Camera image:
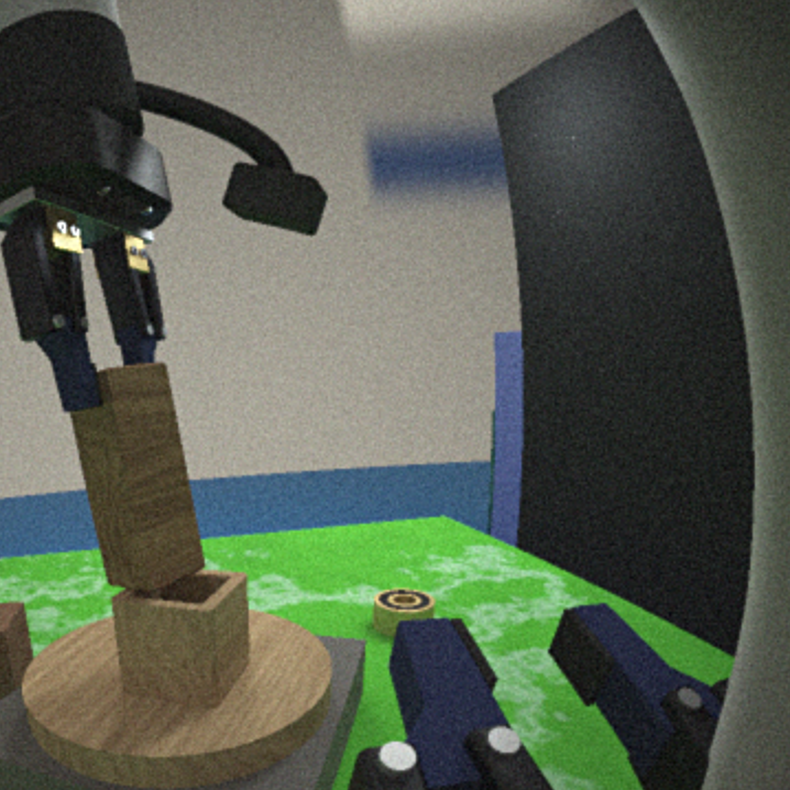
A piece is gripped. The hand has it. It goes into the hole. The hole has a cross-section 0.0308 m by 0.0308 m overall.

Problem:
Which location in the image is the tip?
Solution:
(156, 577)
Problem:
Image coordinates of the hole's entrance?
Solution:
(181, 586)
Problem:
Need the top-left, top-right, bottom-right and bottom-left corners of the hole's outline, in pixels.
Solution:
(130, 595), (164, 571), (229, 576), (201, 603)
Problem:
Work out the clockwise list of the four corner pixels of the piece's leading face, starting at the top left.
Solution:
(112, 585), (159, 565), (202, 569), (153, 591)
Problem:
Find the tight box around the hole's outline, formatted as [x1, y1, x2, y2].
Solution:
[130, 571, 229, 603]
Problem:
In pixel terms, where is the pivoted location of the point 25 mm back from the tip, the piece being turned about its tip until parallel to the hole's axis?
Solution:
(151, 519)
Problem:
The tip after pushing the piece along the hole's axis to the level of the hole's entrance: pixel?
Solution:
(157, 583)
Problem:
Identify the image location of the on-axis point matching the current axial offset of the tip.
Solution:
(180, 580)
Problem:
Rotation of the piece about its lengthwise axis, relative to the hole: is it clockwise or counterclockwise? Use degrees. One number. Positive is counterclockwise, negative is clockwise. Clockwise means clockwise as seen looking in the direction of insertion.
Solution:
-21
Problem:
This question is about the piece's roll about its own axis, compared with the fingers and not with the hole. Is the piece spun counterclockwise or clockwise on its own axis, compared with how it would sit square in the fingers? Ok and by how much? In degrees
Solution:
21° clockwise
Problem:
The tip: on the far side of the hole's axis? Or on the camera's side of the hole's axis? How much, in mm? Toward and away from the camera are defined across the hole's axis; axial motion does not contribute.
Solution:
Can't tell exactly from this view: somewhere between 3.0 mm to the far side and 14.0 mm to the far side. I'd look again from closer, or from another side.
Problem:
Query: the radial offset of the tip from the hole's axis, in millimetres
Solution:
11.2
